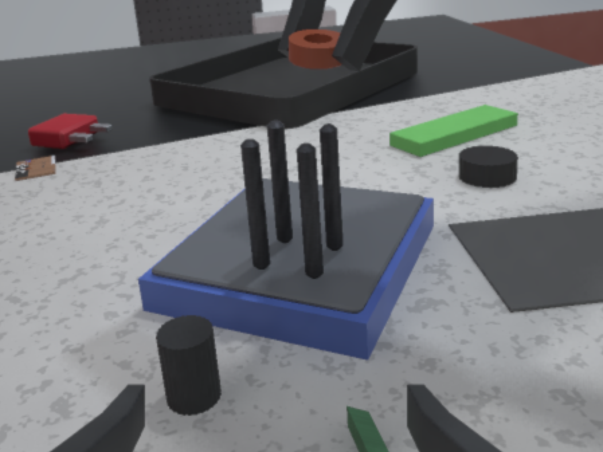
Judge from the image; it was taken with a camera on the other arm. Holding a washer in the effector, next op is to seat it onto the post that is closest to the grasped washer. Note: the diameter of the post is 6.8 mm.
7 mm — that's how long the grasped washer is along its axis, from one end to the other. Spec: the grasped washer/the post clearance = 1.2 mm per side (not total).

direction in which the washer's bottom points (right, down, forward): [0.00, 0.88, 0.47]
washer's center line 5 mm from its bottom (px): (317, 44)

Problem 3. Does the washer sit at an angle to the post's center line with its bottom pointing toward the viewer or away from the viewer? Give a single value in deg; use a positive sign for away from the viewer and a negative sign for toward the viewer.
9

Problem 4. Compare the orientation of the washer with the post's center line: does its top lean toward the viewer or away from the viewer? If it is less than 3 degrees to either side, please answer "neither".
toward

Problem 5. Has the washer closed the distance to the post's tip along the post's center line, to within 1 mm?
no

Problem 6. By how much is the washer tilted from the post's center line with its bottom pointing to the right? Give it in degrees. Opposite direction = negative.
-5

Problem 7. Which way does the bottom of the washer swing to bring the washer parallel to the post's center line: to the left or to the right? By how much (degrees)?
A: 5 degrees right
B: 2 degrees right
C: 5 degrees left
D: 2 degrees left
A
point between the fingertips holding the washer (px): (317, 60)

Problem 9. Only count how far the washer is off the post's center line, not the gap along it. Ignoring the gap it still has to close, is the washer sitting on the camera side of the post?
Yes

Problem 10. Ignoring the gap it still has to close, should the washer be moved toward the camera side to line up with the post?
No
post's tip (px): (305, 144)
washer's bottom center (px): (317, 58)
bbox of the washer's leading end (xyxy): [288, 49, 346, 69]
